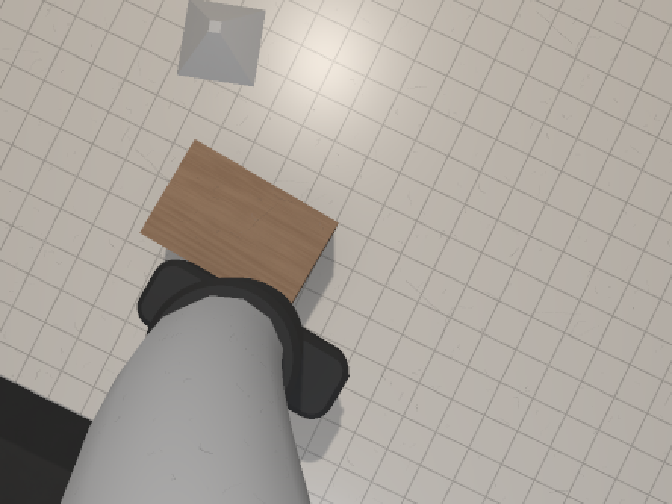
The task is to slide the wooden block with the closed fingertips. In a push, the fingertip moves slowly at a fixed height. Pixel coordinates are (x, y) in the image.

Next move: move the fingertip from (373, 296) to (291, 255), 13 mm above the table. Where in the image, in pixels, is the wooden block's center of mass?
(245, 232)

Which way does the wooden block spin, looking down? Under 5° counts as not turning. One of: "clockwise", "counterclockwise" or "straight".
straight
